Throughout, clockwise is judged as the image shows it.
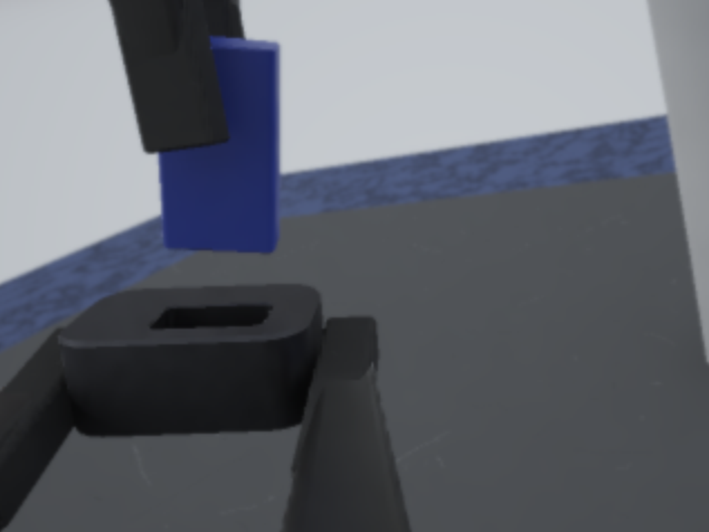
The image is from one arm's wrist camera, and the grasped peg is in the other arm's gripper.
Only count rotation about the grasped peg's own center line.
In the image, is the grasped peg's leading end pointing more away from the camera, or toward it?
Away
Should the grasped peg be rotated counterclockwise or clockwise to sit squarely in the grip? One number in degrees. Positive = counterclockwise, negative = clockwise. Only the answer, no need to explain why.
-5
